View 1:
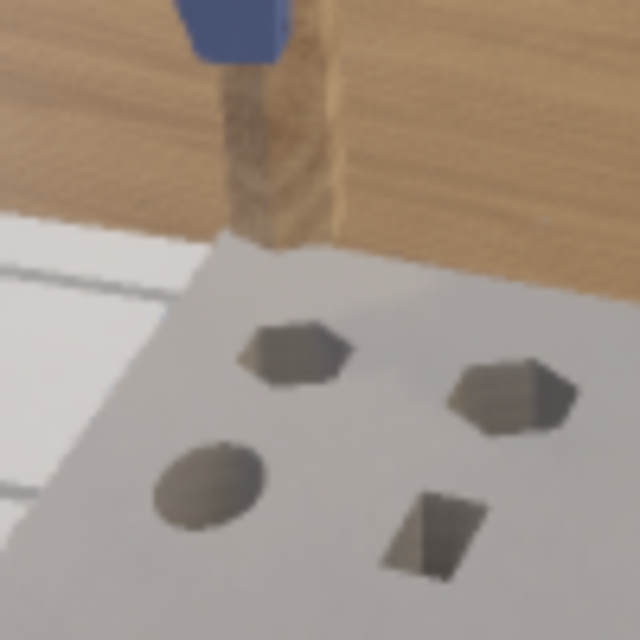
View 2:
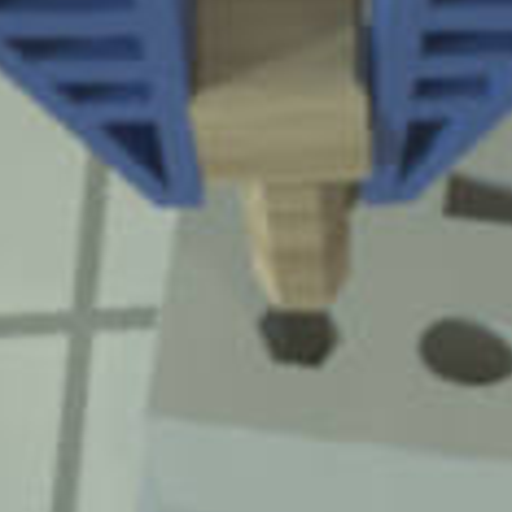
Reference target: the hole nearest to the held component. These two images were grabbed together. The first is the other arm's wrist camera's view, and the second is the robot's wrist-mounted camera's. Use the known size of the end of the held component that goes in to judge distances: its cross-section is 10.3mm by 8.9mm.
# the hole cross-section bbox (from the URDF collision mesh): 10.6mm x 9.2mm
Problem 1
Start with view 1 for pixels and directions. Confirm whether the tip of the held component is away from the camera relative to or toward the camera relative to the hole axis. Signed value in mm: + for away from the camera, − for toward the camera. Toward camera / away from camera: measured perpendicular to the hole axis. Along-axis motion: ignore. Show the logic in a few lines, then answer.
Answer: View 1: tip at [288, 222], hole at [295, 354]
View 2: tip at [303, 272], hole at [301, 329]
Let g be the gap along the axis, d the offset away from view 1's camera, and s the offset to the right in view 1
s ≈ -0.1 mm
In view 1 it looks 11.3 mm out along the axis: 0.81 g + 0.59 d = 11.3
In view 2 it looks 0.1 mm across the axis (right is positive): -0.96 d - 0.27 s = 0.1
Solving: g = 14.0 mm, d = -0.1 mm
Answer: -0.1
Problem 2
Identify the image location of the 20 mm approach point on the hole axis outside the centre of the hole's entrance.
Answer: [287, 163]
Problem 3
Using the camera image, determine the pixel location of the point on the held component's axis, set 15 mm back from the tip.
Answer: [280, 66]
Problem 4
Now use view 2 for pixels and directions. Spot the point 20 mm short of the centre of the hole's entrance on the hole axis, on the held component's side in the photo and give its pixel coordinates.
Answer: [303, 244]
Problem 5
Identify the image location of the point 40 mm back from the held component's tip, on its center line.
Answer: [280, 57]
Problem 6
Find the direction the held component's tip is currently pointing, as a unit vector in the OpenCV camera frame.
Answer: [0.07, 0.20, 0.98]
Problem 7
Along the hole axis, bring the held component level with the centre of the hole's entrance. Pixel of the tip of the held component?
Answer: [301, 329]
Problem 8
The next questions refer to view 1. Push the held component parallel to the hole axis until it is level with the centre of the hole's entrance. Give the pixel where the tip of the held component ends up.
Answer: [294, 354]
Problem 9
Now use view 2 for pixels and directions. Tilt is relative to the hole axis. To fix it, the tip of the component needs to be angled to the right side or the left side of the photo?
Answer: It needs to be angled to the left side.
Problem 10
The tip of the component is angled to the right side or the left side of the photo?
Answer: It is angled to the right side.
